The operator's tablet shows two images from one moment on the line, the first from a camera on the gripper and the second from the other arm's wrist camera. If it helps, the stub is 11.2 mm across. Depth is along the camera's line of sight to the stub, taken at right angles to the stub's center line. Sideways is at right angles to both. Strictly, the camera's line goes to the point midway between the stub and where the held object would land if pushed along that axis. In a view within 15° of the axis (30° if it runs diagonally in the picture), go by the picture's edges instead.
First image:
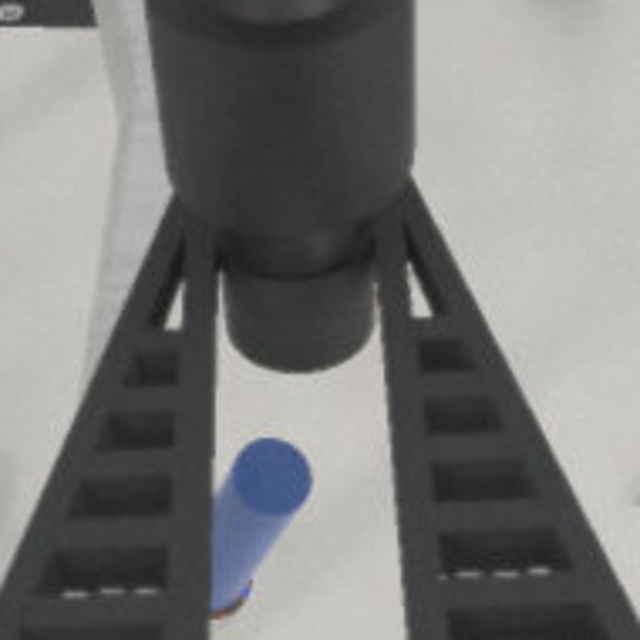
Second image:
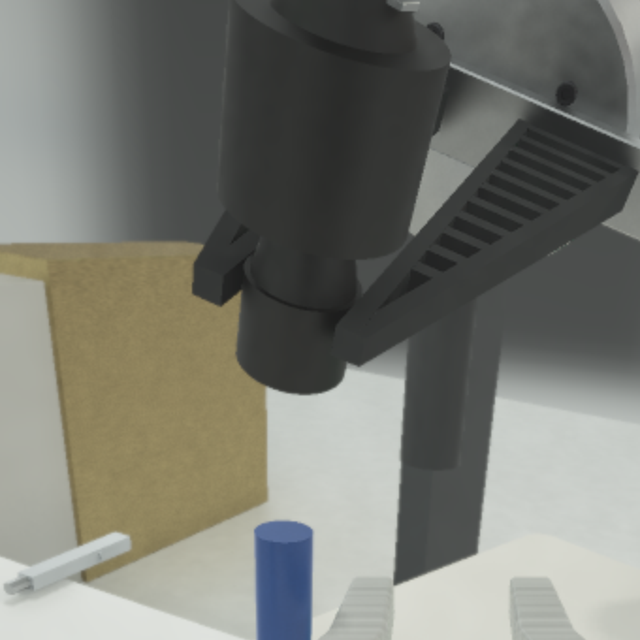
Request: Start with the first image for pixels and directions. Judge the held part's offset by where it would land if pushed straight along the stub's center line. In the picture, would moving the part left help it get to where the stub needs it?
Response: No
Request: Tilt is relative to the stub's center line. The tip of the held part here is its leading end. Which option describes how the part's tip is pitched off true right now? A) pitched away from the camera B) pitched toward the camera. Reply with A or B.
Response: B
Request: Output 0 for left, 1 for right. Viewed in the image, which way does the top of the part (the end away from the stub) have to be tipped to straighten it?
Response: 1
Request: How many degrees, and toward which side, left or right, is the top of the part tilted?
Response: 22 degrees, left
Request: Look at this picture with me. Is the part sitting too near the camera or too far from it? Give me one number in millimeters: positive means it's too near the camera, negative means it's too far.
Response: -4.0 mm
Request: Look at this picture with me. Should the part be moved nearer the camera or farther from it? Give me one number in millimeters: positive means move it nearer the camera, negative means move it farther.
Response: +4.0 mm
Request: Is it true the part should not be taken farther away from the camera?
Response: Yes
